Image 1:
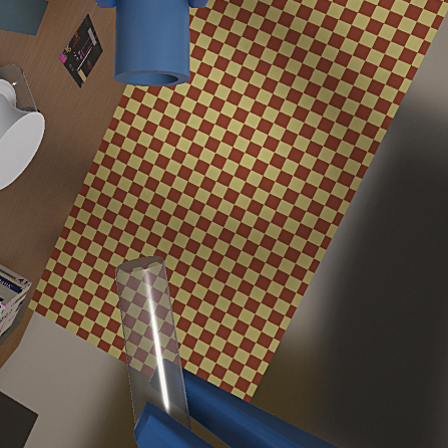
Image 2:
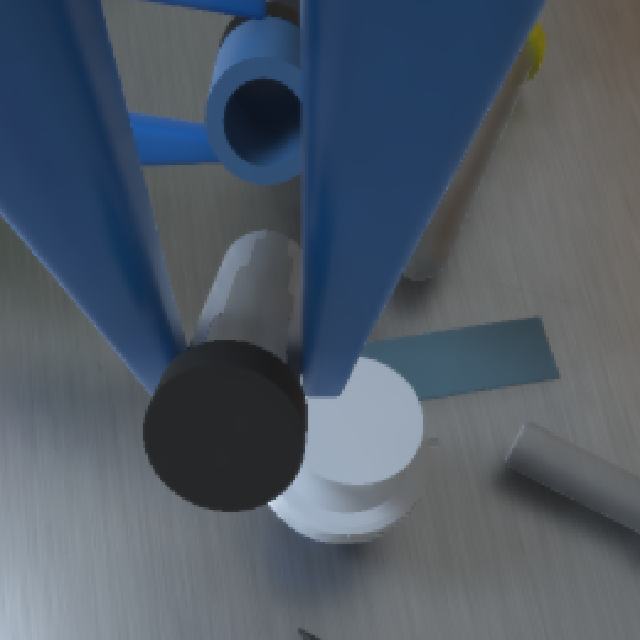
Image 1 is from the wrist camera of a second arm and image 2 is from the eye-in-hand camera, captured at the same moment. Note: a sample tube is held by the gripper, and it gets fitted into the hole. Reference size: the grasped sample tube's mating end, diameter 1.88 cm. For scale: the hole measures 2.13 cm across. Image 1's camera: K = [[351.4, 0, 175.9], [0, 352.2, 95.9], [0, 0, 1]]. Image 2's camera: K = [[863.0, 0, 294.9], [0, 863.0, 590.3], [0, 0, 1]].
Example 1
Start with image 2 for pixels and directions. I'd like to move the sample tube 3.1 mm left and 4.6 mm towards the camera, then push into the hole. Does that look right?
No. Swing the sample tube's rear end 3.6 degrees right and 10.3 degrees away from the camera, pivoting on its tip. Then make that move, and slide it straight in.
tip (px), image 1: [139, 262]
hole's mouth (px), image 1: [152, 79]
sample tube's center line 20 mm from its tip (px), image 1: [148, 320]
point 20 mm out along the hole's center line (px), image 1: [151, 129]
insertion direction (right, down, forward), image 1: [0.00, -0.99, 0.16]
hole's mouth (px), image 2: [264, 123]
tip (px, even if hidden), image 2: [266, 277]
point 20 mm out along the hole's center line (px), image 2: [261, 155]
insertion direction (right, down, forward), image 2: [0.01, -0.74, 0.67]
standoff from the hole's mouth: 70.2 mm
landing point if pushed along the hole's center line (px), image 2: [275, 144]
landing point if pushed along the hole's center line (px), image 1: [141, 81]
